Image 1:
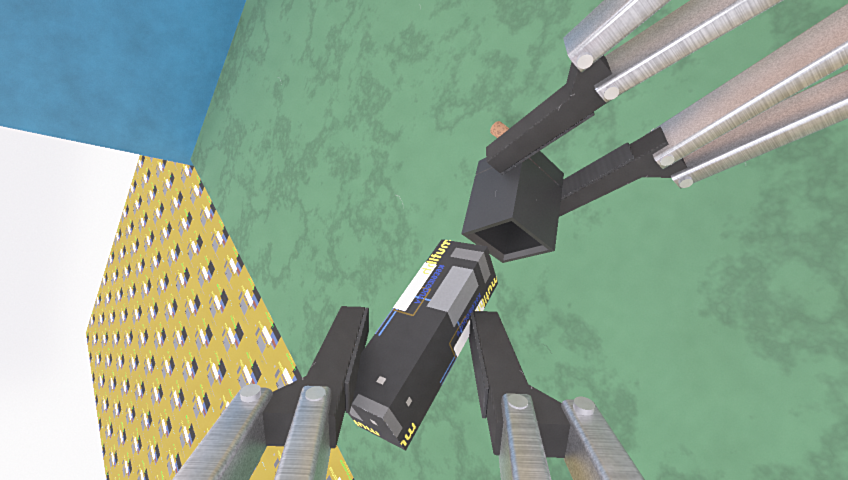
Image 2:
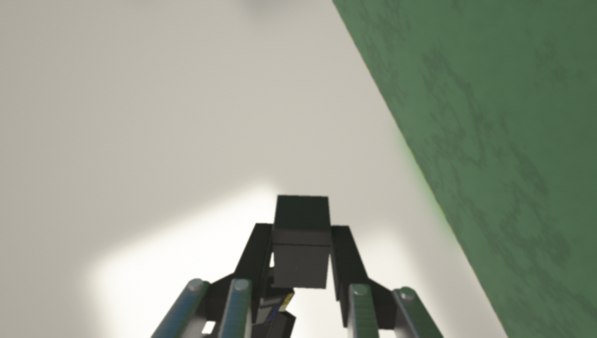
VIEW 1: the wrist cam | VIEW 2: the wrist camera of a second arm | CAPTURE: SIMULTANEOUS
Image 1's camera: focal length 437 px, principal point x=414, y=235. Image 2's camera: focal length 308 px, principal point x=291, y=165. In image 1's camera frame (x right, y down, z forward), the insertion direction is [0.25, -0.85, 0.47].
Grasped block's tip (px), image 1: x=469, y=261
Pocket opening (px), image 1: x=507, y=242
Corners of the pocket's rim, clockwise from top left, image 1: x=472, y=236, x=510, y=224, x=542, y=248, x=503, y=258
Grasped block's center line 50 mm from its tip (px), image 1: x=398, y=376
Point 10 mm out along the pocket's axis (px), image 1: x=503, y=264
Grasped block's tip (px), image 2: x=275, y=280
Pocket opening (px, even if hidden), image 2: x=300, y=267
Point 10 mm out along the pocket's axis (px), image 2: x=300, y=279
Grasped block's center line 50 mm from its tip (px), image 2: x=253, y=323
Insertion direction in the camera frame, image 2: [0.00, -0.85, -0.53]
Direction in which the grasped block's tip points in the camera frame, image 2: [0.32, -0.77, -0.55]
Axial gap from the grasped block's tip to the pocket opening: 15.1 mm
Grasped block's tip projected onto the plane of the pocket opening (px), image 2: x=274, y=262
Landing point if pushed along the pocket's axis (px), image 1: x=477, y=226
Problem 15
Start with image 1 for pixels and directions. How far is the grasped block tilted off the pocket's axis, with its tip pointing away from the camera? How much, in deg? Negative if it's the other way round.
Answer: +11
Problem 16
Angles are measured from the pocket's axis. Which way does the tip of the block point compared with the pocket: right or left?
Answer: Right
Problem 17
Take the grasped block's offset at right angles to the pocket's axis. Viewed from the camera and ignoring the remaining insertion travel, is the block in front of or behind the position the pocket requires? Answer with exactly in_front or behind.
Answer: in_front
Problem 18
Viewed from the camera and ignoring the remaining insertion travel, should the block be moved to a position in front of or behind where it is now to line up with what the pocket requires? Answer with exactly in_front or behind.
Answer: behind
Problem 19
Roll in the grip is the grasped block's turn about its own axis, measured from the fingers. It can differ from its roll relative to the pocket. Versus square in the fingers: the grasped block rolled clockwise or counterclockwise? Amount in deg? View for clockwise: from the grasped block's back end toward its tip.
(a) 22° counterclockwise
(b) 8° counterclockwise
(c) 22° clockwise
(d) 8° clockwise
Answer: a
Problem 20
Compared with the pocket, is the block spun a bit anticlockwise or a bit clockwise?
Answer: clockwise
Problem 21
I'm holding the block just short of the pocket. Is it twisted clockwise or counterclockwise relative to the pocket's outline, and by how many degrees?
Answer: Clockwise, 24 degrees.
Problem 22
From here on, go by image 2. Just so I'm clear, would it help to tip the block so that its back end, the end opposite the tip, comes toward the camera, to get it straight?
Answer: Yes
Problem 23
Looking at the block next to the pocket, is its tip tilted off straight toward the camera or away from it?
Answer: Its tip is tilted off toward the camera.
